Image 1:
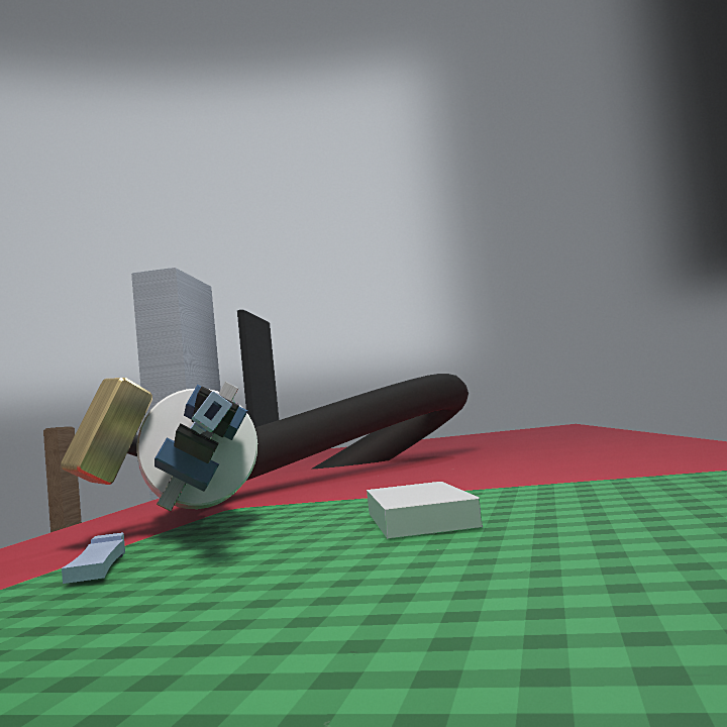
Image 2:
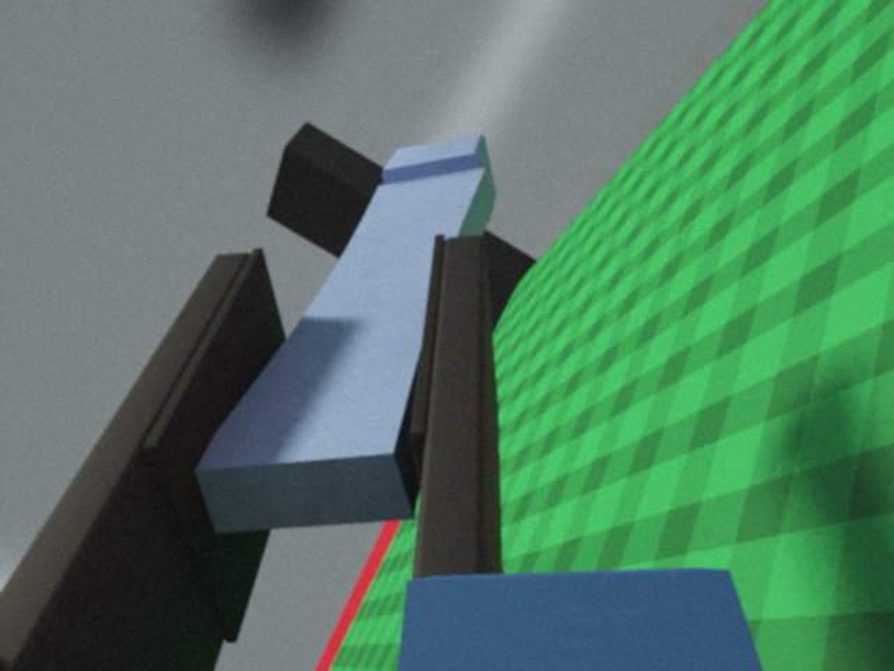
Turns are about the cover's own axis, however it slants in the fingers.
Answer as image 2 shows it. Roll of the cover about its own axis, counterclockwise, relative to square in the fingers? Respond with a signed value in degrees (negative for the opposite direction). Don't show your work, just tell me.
7
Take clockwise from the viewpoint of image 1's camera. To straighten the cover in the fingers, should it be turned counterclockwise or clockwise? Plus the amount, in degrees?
counterclockwise, 7°
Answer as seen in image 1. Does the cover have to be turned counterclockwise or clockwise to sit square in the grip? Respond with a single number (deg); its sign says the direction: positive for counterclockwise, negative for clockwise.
7
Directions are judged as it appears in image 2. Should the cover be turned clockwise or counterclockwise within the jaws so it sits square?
clockwise
